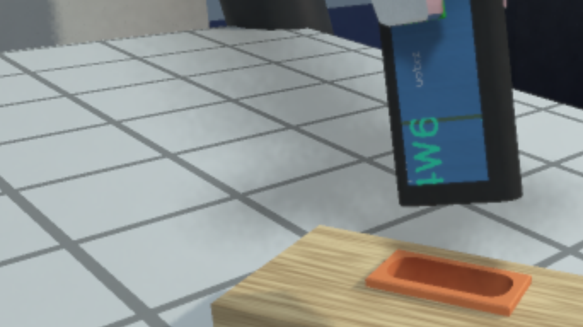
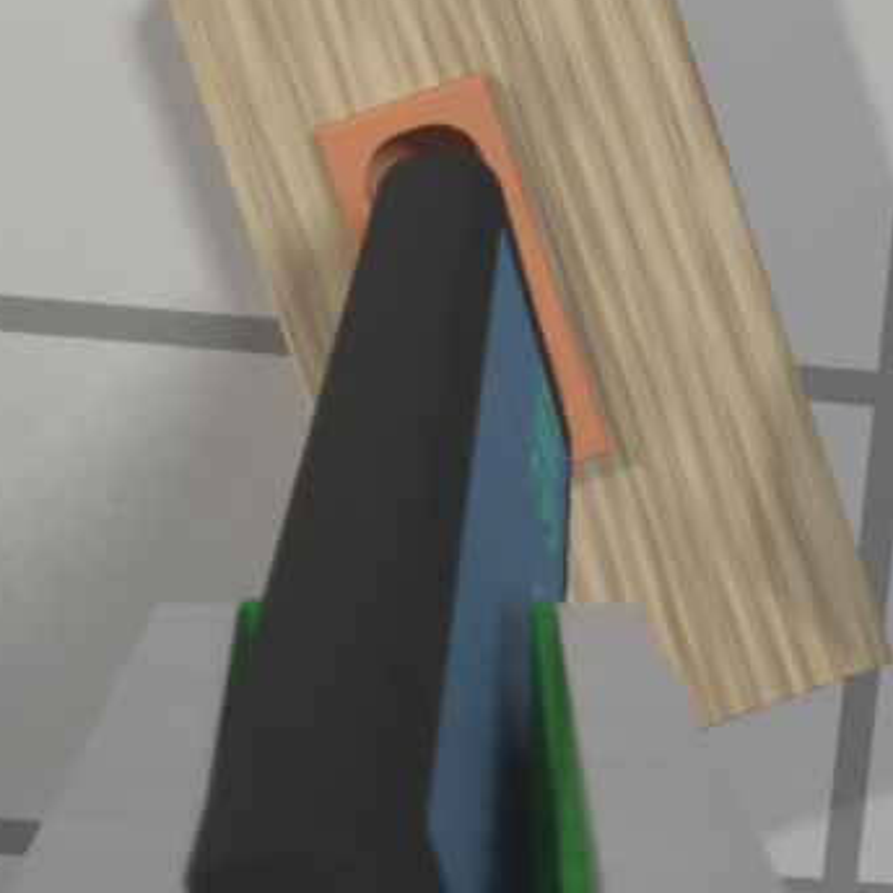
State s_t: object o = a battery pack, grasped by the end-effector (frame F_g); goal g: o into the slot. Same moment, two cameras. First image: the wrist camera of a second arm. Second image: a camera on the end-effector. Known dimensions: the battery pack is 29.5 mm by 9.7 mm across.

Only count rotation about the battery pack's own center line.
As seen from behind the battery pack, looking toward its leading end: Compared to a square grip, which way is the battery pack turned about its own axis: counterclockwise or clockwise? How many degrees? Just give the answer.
15 degrees counterclockwise
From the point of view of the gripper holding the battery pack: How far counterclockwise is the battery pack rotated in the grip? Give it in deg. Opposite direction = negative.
15
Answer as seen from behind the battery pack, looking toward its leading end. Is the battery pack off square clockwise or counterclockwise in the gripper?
Counterclockwise
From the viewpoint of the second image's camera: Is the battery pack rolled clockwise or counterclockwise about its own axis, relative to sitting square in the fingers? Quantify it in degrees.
15 degrees counterclockwise
